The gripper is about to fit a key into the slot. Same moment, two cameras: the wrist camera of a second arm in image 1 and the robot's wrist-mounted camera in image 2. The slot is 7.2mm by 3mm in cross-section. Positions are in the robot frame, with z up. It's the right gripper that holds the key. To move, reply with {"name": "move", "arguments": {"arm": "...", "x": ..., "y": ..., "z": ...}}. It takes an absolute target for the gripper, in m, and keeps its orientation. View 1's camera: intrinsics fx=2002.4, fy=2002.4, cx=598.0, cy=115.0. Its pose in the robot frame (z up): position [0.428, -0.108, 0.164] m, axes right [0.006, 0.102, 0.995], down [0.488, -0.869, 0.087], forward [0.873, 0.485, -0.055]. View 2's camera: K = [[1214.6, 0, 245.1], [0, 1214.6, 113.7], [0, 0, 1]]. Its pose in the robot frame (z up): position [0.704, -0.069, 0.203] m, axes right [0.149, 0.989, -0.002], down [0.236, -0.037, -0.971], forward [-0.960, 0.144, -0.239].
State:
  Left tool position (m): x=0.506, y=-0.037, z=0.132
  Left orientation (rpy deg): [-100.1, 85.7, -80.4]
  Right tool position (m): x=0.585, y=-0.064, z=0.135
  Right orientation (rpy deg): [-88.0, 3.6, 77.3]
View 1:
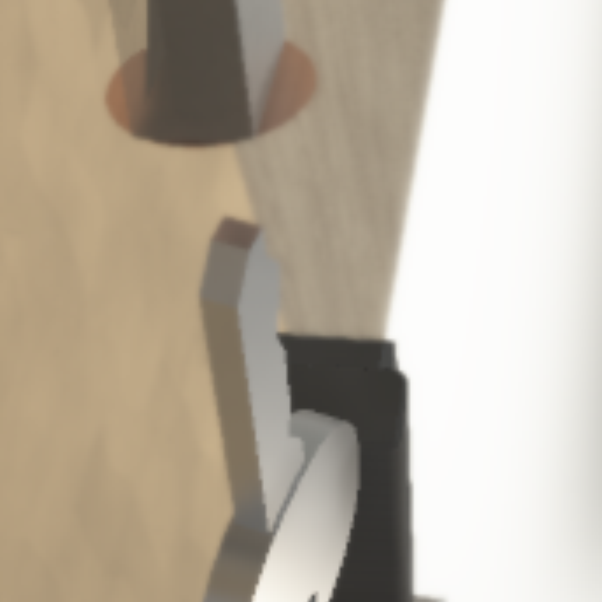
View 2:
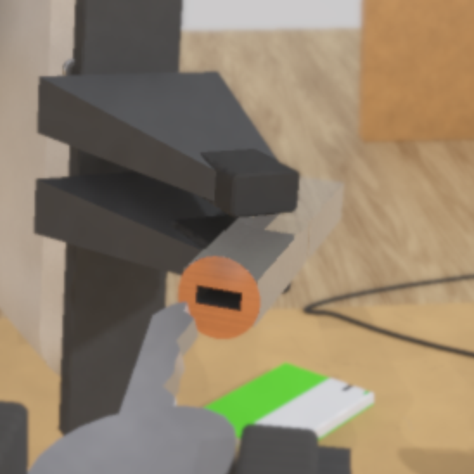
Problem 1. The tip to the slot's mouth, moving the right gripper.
{"name": "move", "arguments": {"arm": "right", "x": 0.577, "y": -0.058, "z": 0.133}}
